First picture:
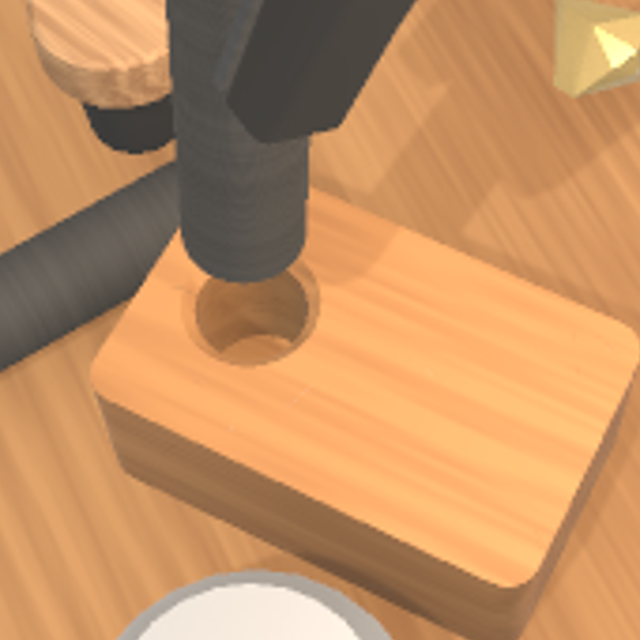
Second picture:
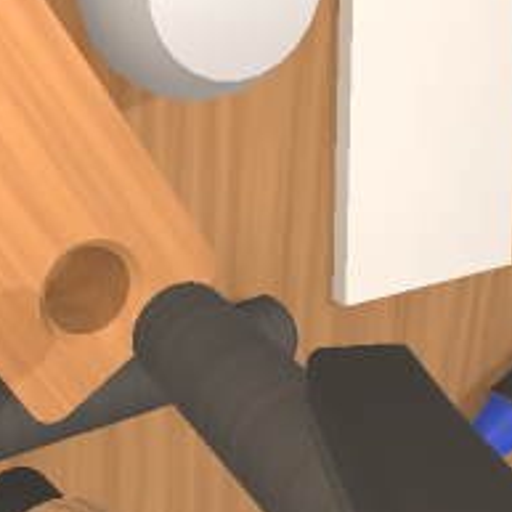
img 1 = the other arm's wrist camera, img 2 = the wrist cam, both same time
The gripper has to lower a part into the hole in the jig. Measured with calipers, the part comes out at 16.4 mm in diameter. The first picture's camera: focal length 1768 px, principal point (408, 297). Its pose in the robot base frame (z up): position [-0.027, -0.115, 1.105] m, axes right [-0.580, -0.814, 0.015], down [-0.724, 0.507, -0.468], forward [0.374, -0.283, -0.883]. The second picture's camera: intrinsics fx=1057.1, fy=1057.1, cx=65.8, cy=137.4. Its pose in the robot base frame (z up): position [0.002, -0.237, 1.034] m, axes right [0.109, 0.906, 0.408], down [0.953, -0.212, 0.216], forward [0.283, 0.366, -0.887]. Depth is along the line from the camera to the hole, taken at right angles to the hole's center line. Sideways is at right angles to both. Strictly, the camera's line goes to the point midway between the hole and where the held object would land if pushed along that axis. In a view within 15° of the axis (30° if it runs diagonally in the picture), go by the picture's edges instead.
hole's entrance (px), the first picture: (250, 303)
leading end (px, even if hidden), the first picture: (244, 239)
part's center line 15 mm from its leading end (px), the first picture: (243, 171)
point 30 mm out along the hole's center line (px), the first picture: (236, 197)
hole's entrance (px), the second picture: (92, 294)
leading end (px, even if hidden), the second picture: (176, 325)
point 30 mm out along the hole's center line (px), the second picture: (177, 362)
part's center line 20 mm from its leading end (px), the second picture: (237, 388)
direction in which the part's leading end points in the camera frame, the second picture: [-0.33, -0.27, 0.91]
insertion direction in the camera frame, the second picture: [-0.41, -0.22, 0.89]
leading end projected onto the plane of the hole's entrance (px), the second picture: (99, 268)
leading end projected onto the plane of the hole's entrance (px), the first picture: (256, 332)
